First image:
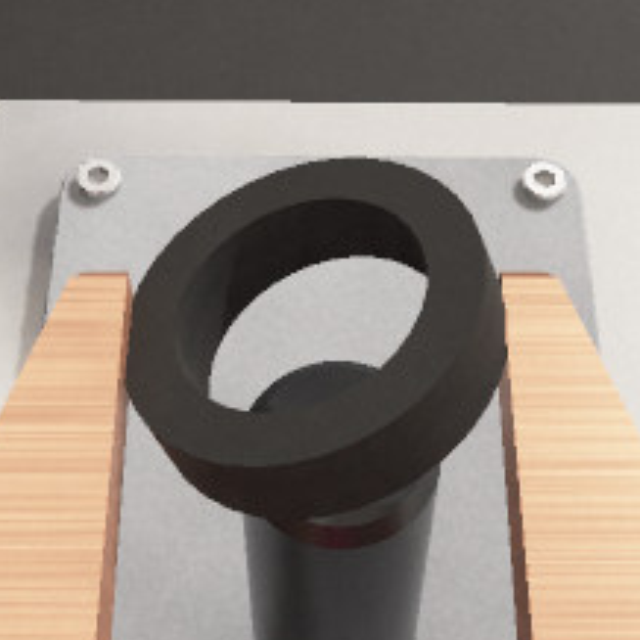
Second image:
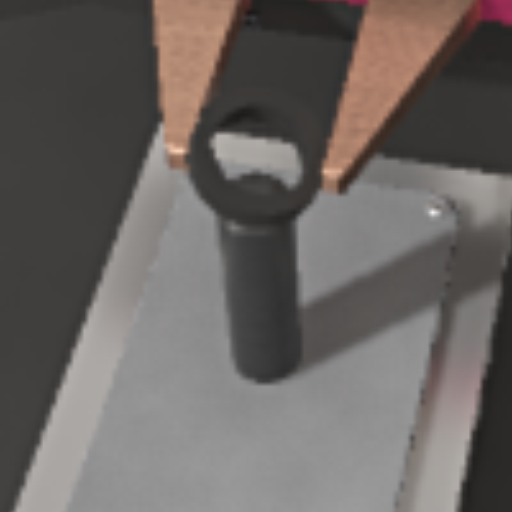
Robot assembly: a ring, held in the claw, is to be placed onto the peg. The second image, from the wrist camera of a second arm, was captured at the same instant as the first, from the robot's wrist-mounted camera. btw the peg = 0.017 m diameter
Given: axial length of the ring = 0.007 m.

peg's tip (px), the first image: [339, 444]
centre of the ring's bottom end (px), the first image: [329, 357]
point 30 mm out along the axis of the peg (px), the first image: [345, 245]
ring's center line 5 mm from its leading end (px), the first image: [307, 317]
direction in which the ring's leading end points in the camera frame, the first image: [0.33, 0.69, 0.64]
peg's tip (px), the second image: [254, 199]
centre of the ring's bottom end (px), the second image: [253, 164]
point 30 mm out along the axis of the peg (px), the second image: [245, 102]
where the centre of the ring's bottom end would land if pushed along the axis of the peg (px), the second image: [257, 204]
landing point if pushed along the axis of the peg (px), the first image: [328, 432]

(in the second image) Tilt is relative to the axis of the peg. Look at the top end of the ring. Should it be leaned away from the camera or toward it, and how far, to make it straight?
Away from the camera, 15 degrees

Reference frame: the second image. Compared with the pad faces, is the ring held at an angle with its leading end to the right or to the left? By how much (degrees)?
Can't tell exactly from this view: somewhere between 48° left and 13° left. I'd look again from closer, or from another side.

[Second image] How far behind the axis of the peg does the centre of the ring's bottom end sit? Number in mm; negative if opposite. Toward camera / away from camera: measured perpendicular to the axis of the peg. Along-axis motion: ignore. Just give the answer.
-1

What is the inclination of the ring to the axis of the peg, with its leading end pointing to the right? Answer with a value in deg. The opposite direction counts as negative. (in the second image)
-16

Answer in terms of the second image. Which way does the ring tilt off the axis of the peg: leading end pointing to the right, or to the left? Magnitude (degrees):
left, 16°

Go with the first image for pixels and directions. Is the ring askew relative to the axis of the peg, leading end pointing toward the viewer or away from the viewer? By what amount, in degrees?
toward, 9°

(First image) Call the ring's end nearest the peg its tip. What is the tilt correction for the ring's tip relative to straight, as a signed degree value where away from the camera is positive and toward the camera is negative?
+9°
